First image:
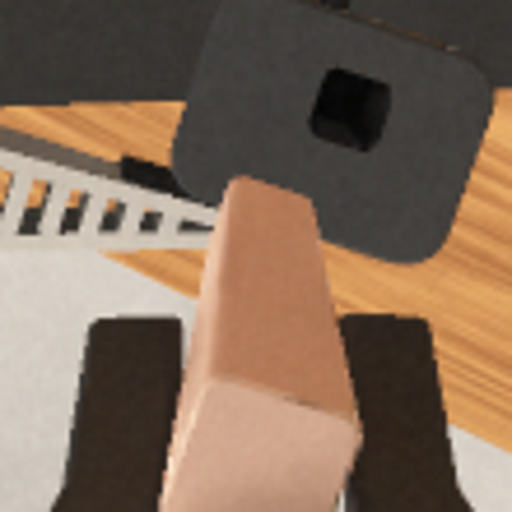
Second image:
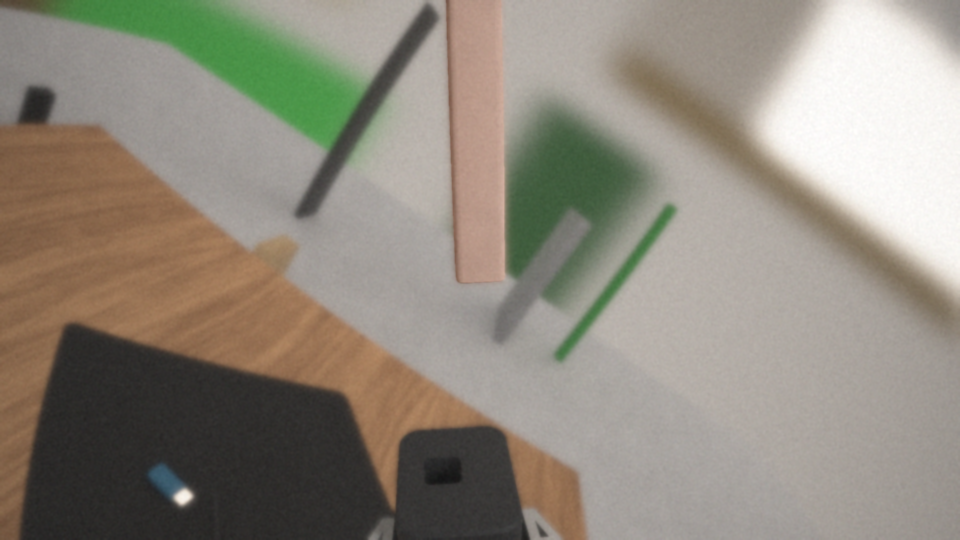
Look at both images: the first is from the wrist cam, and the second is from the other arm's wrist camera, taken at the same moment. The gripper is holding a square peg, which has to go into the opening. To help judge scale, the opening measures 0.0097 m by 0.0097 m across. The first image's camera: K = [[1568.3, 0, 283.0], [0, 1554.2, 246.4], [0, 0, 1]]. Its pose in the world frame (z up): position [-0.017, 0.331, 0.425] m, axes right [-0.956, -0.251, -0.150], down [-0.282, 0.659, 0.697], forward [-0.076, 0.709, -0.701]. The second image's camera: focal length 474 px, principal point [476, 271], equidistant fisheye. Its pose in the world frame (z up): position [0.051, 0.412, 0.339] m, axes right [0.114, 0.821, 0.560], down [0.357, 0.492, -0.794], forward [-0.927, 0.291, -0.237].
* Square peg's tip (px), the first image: [260, 227]
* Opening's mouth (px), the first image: [351, 110]
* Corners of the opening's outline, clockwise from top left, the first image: [327, 63], [398, 87], [374, 156], [304, 133]
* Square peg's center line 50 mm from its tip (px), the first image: [260, 354]
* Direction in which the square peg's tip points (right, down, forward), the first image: [-0.01, -0.18, 0.98]
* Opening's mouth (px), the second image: [442, 470]
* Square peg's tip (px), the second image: [479, 274]
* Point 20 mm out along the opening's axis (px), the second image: [437, 410]
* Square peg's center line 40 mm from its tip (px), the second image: [473, 38]
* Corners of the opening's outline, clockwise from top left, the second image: [423, 458], [460, 456], [463, 482], [423, 485]
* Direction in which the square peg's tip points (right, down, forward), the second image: [0.02, 0.93, 0.37]
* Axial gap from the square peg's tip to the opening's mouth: 57 mm
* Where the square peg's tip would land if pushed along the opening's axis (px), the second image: [484, 494]
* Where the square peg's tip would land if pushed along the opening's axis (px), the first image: [260, 156]
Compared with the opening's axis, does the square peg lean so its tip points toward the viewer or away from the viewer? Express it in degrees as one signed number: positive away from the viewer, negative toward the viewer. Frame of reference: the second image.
0
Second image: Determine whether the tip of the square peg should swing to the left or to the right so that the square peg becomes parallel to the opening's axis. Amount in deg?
0°
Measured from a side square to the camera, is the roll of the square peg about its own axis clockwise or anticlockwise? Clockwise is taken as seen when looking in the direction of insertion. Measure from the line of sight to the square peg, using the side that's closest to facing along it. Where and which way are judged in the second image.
Anticlockwise
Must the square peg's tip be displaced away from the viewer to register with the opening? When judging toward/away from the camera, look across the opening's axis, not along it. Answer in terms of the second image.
Yes
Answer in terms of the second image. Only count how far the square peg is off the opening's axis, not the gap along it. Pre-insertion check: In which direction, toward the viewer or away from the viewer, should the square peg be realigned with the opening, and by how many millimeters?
Away from the viewer, 9 mm
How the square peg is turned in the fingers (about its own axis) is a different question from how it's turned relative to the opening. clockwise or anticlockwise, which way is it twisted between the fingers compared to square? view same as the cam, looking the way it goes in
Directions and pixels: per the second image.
clockwise
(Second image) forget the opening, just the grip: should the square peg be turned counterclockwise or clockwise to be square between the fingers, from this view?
counterclockwise
